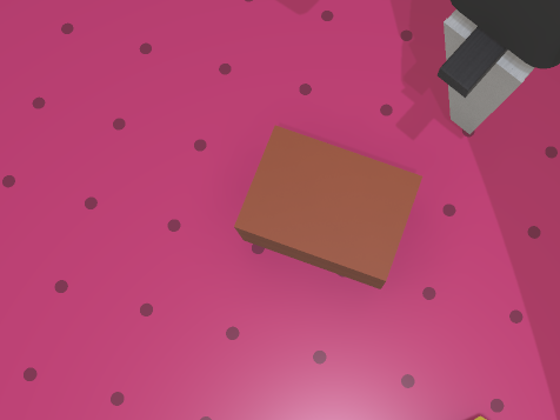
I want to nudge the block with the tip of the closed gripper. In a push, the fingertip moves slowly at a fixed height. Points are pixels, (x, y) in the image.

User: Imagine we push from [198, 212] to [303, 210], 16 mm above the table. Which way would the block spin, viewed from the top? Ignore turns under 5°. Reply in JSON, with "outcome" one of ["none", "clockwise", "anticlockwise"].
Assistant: {"outcome": "none"}
